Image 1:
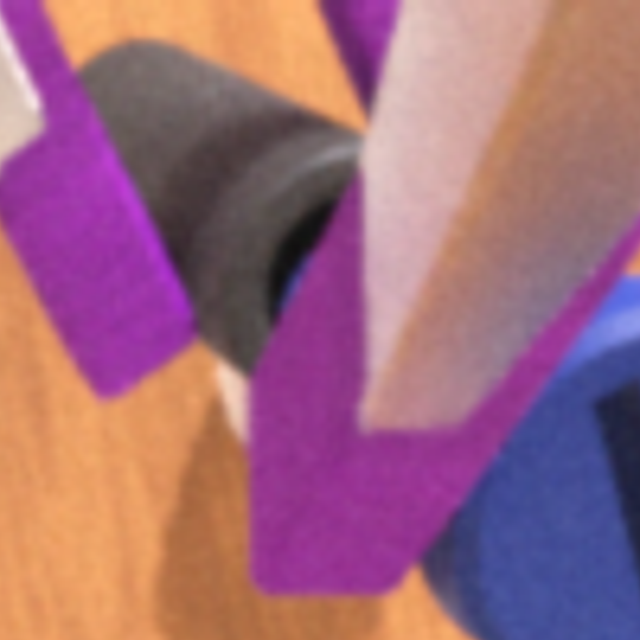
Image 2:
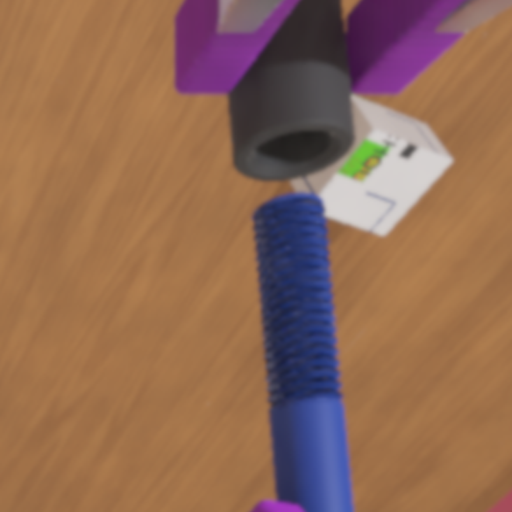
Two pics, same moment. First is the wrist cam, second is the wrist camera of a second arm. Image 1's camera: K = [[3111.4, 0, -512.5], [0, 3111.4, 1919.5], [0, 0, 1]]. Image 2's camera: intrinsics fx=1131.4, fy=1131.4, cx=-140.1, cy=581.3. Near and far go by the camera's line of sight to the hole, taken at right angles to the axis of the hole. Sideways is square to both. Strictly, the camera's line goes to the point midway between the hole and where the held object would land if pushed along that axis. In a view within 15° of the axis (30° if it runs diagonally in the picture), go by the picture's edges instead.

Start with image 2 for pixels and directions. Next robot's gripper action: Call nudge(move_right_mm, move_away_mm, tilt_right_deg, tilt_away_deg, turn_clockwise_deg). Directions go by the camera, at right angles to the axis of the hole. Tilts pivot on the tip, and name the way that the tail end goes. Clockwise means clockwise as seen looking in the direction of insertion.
nudge(1.1, 0.9, 0, 0, 0)

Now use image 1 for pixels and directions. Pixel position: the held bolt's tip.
(352, 315)

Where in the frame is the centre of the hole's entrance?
(347, 285)

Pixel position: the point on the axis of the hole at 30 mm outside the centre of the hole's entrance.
(505, 388)

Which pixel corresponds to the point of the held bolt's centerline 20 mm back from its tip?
(457, 385)

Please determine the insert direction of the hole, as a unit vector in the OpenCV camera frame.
[-0.02, -0.59, 0.81]

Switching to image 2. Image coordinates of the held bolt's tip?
(288, 208)

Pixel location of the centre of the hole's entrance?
(293, 154)

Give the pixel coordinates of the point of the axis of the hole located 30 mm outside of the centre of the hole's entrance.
(315, 404)

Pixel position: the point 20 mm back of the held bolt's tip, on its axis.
(302, 376)

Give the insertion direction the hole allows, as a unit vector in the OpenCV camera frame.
[-0.02, -0.99, 0.16]

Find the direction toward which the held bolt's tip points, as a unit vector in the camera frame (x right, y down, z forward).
[-0.02, -0.99, 0.16]

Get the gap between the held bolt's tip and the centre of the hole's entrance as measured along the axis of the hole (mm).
6.8

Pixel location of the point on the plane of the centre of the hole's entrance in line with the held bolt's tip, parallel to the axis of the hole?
(283, 152)

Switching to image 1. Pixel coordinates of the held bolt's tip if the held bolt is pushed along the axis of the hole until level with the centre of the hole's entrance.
(321, 294)
